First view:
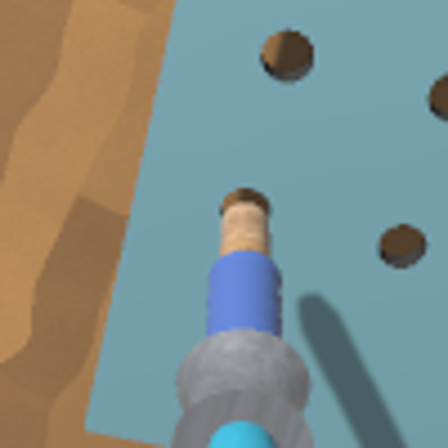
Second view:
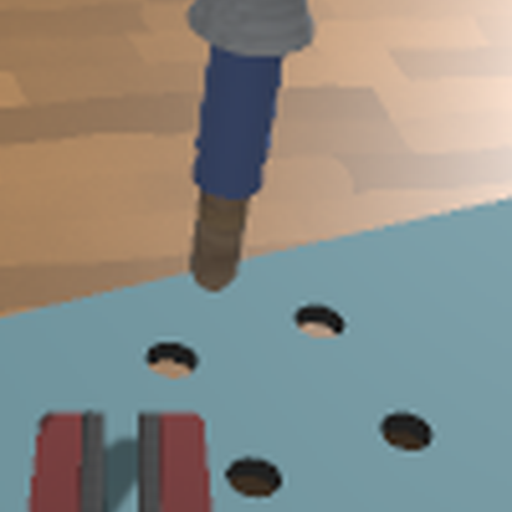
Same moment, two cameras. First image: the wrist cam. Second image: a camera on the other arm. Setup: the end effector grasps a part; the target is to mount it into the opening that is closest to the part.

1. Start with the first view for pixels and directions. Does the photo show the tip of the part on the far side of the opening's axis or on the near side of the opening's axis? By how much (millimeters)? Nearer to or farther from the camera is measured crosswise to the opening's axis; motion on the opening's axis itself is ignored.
5.3 mm to the near side

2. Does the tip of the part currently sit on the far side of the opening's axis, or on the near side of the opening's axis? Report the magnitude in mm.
5.3 mm to the near side

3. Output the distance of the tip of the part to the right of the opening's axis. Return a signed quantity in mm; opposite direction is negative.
0.0

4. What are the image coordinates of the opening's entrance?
(245, 211)

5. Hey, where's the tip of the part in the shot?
(245, 217)

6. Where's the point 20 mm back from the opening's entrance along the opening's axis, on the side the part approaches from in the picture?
(244, 282)

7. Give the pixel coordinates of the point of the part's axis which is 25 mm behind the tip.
(244, 314)

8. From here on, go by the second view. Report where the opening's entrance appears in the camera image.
(172, 359)

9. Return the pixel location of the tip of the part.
(211, 280)

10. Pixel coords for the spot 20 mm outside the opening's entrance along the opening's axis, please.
(188, 246)

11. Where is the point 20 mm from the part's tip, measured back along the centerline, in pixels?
(230, 160)

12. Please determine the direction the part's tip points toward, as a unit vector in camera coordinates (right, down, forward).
[-0.09, 0.71, 0.70]

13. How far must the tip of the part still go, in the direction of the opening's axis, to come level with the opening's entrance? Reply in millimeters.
11.9 mm

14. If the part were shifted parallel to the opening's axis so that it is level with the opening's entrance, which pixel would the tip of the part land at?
(201, 345)

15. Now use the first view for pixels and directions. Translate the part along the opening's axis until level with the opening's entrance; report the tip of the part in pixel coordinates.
(246, 177)
